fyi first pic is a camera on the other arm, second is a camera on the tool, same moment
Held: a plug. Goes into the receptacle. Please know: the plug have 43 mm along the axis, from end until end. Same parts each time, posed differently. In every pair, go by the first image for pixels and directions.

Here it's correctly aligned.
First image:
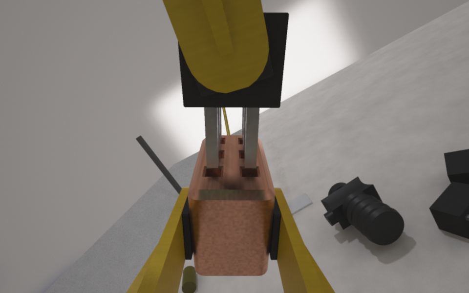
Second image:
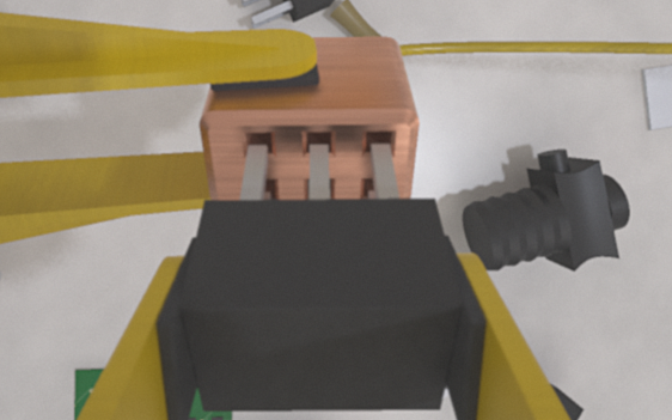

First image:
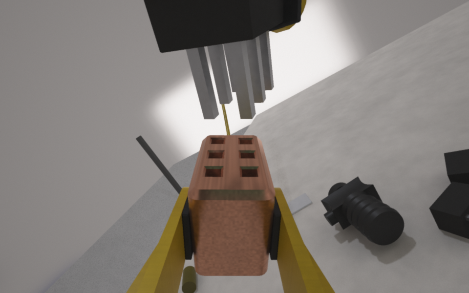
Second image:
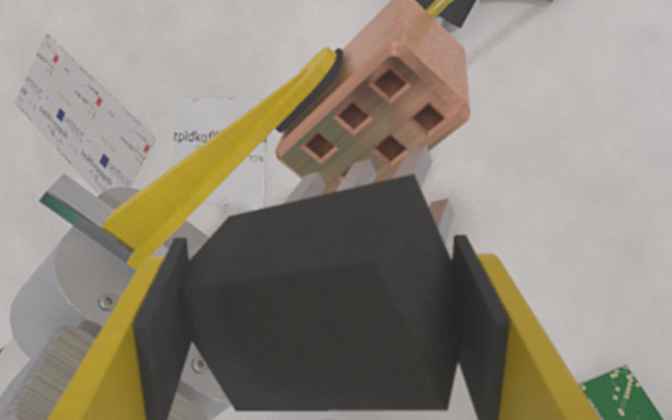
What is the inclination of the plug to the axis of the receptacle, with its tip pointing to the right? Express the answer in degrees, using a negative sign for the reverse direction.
10.5
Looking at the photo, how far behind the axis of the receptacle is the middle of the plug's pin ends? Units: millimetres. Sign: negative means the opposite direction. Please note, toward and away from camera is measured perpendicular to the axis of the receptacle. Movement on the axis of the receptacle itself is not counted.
0.7
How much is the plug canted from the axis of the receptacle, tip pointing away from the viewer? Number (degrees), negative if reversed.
4.6
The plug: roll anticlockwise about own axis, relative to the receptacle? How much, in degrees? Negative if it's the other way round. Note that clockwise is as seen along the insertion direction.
-21.8
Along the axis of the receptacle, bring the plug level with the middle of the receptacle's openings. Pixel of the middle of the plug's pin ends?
[241, 153]
